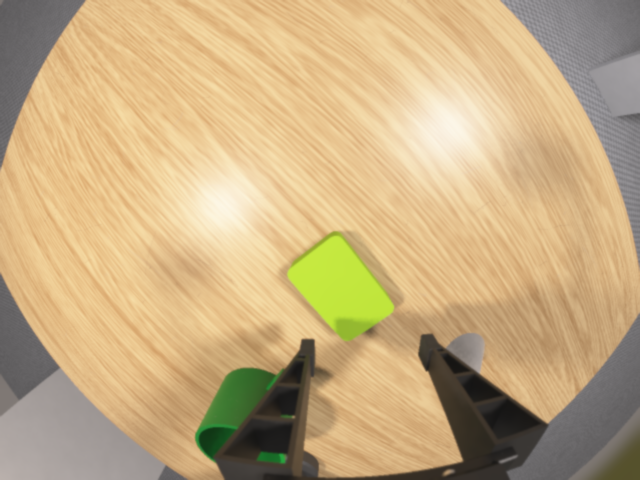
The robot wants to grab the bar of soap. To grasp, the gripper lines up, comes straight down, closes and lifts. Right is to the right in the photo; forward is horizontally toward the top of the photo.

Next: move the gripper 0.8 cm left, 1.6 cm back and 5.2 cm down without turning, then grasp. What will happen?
A finger catches its edge, and pushes it aside.

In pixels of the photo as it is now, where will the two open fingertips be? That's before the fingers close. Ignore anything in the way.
(309, 331) and (391, 329)

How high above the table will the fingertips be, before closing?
0.8 cm

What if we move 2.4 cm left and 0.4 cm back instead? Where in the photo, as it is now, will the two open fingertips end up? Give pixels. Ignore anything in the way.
(280, 353) and (384, 352)

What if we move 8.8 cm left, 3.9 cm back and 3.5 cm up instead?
(185, 409) and (284, 424)

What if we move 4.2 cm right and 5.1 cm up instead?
(391, 402) and (506, 382)

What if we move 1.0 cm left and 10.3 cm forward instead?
(296, 188) and (418, 188)
